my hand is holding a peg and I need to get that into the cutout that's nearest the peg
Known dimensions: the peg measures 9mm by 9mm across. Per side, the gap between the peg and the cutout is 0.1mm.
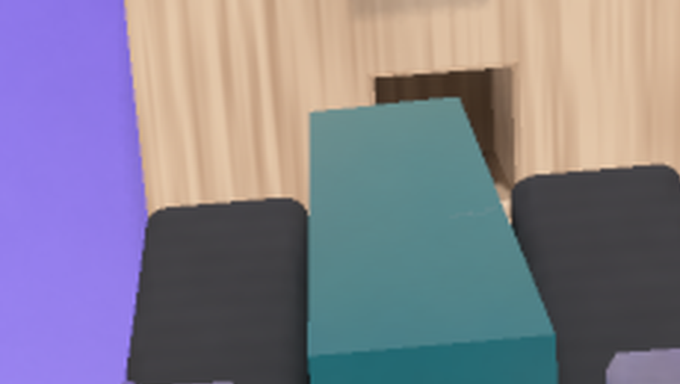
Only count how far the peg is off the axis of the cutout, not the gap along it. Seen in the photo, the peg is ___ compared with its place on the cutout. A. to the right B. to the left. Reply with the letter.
B
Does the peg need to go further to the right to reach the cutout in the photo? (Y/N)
Y
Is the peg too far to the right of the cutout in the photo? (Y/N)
N
